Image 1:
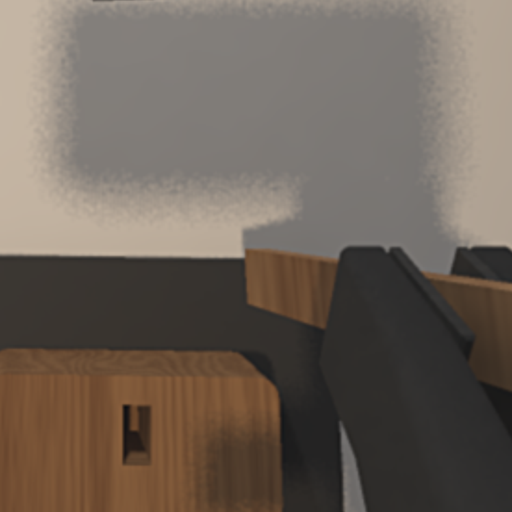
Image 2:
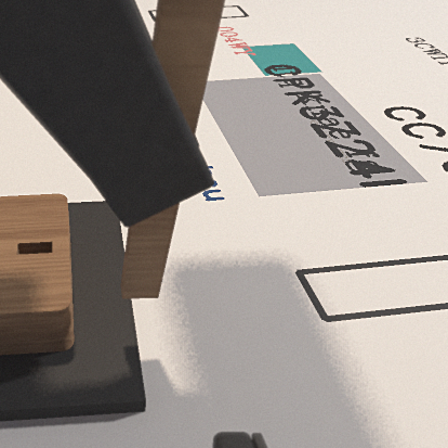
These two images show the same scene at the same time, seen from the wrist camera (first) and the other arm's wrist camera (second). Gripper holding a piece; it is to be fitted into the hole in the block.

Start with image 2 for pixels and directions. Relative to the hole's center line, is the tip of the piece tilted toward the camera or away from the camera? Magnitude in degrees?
Away, 8 degrees
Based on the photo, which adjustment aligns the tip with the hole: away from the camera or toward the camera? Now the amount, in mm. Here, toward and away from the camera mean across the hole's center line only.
Away, 26.6 mm
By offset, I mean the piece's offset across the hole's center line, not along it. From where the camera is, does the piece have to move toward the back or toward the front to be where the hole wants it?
back
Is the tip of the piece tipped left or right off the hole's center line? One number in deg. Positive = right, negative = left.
-4
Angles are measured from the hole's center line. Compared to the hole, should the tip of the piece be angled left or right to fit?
Right.
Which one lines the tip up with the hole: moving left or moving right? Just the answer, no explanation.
Left
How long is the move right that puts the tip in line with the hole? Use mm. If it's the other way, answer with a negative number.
-34.3
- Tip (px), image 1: (257, 275)
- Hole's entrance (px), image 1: (136, 435)
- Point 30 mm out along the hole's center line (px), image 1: (163, 505)
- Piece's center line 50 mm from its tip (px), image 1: (413, 312)
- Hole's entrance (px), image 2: (34, 248)
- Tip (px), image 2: (139, 291)
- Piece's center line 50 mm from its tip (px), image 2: (161, 167)
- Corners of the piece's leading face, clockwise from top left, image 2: (120, 285), (156, 284), (158, 298), (122, 299)
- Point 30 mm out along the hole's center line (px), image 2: (24, 175)
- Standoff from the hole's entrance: 1.9 mm
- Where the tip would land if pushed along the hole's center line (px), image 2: (139, 296)
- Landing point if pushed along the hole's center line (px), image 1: (254, 274)
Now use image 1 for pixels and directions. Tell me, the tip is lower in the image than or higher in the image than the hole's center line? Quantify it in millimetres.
Higher, 33.8 mm
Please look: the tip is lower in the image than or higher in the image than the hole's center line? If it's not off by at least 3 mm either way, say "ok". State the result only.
Higher
